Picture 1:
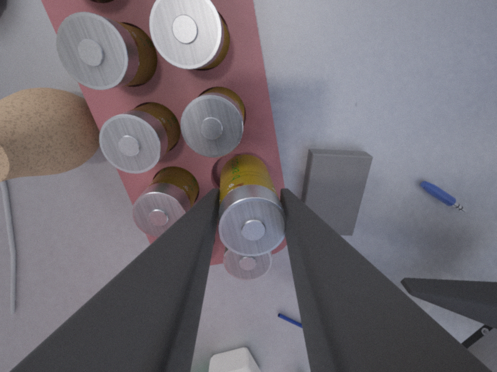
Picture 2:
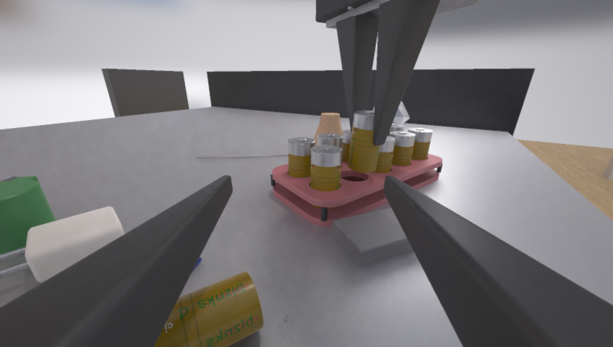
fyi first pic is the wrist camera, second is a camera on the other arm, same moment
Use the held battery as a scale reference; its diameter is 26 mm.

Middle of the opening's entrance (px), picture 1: (234, 176)
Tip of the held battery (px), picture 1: (244, 177)
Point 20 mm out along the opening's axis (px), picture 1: (233, 191)
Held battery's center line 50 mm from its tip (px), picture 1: (253, 229)
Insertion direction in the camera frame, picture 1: [0.00, -0.41, 0.91]
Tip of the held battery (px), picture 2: (361, 167)
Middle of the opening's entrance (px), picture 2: (353, 175)
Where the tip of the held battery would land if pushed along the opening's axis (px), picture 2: (360, 177)
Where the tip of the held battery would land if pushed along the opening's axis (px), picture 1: (244, 170)
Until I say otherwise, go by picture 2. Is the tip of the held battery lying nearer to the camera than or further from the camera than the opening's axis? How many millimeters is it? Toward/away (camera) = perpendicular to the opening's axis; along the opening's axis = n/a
Nearer, 2.1 mm
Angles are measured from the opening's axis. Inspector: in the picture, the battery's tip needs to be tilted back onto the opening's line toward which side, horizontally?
Right
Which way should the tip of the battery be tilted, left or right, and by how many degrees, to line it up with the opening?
Right, 3 degrees
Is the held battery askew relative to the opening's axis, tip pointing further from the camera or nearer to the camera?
Further
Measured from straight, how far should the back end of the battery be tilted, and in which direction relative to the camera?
3°, away from the camera
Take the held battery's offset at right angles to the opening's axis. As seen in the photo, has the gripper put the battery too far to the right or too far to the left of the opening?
It has put it too far to the right.
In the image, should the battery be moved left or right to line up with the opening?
Left
